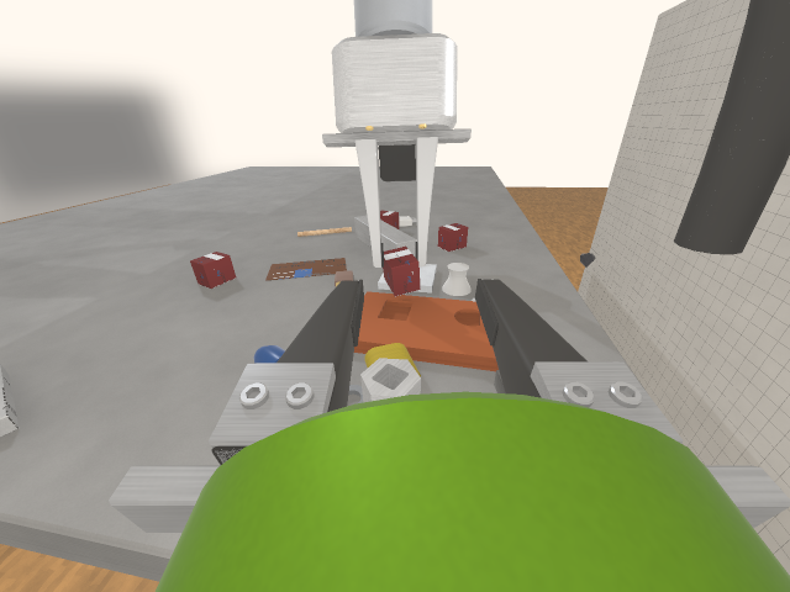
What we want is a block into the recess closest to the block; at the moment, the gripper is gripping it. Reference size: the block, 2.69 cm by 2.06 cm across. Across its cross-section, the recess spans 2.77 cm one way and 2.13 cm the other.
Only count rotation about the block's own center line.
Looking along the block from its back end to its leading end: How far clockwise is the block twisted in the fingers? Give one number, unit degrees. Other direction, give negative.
-19
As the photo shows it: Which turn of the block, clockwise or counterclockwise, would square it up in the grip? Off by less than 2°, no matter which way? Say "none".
clockwise
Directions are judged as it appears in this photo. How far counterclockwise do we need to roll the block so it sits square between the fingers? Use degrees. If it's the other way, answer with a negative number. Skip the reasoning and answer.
-19
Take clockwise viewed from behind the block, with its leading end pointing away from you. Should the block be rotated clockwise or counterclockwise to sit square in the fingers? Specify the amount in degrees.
clockwise, 19°
